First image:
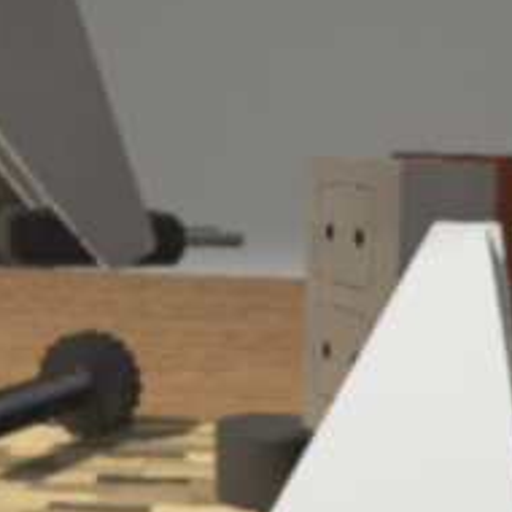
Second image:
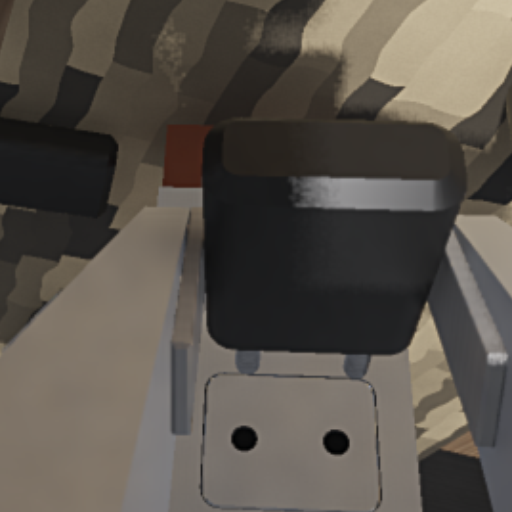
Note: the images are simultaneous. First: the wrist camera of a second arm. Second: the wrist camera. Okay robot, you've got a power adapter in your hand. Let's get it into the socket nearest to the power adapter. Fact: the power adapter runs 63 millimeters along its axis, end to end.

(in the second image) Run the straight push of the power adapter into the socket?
Yes. It's lined up and straight, so push it straight in.
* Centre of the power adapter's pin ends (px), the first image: (230, 236)
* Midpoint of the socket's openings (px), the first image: (343, 234)
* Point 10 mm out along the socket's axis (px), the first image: (312, 235)
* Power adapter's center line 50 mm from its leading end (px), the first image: (51, 236)
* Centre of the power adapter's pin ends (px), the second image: (301, 366)
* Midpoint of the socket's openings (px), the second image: (290, 440)
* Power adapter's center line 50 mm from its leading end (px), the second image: (325, 209)
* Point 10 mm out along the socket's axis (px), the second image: (292, 421)
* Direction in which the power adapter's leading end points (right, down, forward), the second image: [0.03, 0.57, 0.82]
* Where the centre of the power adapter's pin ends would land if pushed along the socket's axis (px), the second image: (290, 440)
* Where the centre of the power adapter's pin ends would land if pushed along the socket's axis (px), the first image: (343, 235)
